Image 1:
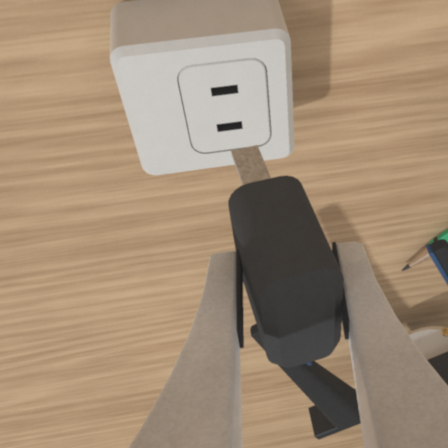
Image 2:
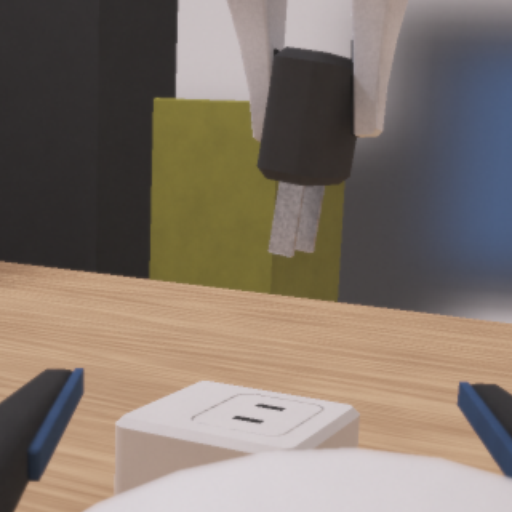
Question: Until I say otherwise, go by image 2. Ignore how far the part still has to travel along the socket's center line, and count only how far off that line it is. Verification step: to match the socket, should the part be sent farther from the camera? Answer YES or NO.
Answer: NO

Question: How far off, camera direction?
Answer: 9 mm too far from the camera.

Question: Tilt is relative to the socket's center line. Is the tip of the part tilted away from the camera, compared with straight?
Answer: Yes

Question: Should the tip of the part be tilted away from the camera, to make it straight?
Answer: No

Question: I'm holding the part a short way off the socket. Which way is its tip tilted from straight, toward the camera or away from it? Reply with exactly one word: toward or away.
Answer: away

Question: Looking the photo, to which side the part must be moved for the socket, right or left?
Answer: Left

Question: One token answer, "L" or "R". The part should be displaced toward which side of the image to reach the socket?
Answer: L

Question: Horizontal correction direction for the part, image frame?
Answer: left

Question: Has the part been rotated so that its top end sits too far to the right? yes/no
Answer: yes
